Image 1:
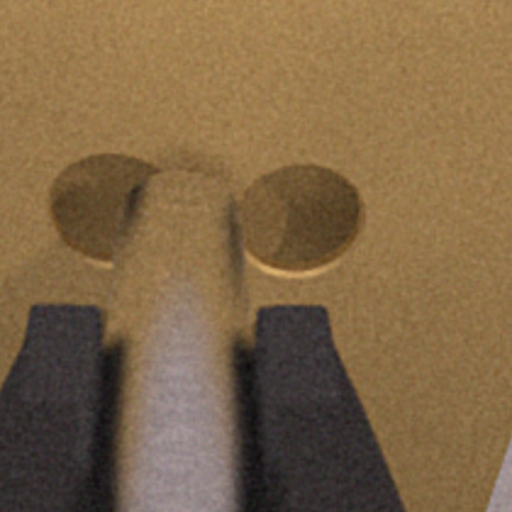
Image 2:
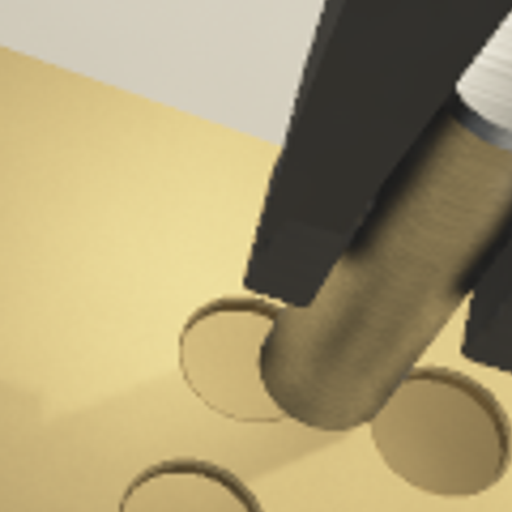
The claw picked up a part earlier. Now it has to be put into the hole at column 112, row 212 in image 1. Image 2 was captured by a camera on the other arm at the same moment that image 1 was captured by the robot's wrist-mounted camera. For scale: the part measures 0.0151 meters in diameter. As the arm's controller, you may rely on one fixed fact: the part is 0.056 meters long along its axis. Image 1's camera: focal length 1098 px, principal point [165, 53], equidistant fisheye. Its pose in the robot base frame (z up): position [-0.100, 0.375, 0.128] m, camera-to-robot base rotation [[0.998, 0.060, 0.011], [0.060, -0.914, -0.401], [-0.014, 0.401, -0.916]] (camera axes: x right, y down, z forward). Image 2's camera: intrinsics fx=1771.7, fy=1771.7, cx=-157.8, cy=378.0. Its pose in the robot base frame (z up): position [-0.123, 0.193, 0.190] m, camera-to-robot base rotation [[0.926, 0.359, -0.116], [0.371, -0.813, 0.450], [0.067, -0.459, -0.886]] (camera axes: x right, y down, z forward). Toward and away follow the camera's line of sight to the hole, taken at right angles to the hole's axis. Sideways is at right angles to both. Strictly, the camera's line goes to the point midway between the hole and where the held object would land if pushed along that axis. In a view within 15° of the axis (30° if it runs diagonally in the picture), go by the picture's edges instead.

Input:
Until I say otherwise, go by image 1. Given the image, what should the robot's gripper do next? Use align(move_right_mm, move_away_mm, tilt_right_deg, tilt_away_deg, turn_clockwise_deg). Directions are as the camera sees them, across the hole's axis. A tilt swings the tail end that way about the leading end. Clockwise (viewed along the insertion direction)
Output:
align(-8.1, 0.3, 0, 0, 0)
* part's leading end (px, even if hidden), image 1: [179, 220]
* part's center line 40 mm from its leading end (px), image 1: [177, 454]
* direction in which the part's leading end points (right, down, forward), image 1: [0.01, -0.40, 0.92]
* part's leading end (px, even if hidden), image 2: [321, 375]
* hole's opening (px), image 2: [249, 358]
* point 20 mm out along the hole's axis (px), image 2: [301, 268]
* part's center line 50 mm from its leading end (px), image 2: [494, 115]
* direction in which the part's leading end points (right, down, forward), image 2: [-0.07, 0.46, 0.89]
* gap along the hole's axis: 1.3 mm
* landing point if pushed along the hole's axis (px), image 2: [317, 380]
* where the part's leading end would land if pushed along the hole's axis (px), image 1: [179, 214]
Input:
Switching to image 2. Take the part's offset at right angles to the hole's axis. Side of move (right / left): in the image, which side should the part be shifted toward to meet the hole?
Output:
Left
